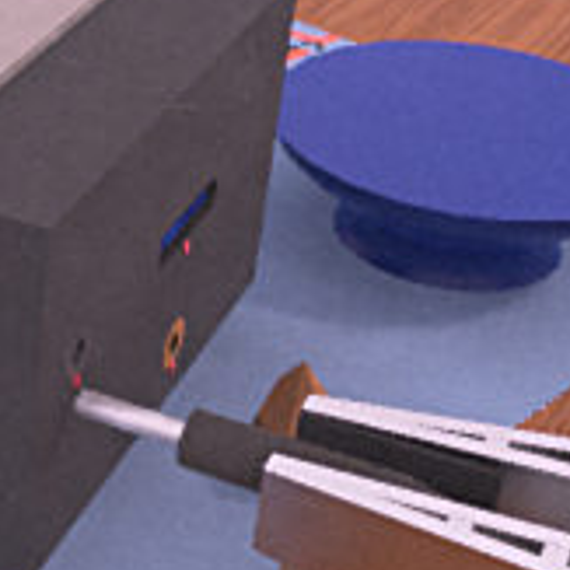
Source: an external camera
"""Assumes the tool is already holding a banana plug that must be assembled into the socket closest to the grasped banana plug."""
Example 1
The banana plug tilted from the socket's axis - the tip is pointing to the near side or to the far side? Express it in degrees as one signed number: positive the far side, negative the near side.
3
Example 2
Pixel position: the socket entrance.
[78, 352]
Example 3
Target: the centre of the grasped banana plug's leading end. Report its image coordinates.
[77, 400]
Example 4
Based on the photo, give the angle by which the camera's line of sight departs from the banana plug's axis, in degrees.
70
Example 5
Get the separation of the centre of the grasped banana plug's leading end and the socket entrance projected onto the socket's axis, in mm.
1.9
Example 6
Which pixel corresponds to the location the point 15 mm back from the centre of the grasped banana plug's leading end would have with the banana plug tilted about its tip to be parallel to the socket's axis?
[170, 431]
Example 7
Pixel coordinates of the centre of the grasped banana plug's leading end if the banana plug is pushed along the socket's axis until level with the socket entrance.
[66, 396]
